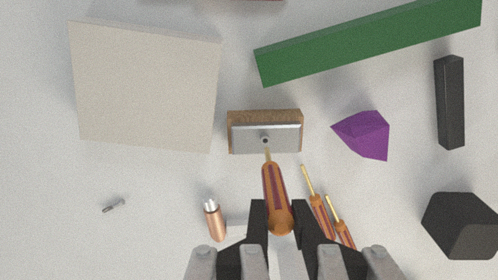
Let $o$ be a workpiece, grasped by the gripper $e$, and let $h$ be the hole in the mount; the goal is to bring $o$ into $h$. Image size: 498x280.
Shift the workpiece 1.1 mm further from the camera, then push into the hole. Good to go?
Not yet. That move goes the wrong way. Swing the workpiece's back end 11° further from the camera, pivoting on its tip. Shift the workpiece 1.1 mm nearer to the camera. Then guide it straight in.
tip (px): [266, 149]
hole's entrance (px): [265, 140]
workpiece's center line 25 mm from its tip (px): [268, 160]
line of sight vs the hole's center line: 28°
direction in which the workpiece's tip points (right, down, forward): [0.00, -0.28, 0.96]
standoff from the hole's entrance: 10.9 mm
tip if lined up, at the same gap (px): [266, 147]
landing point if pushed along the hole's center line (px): [265, 142]
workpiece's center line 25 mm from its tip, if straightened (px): [270, 167]
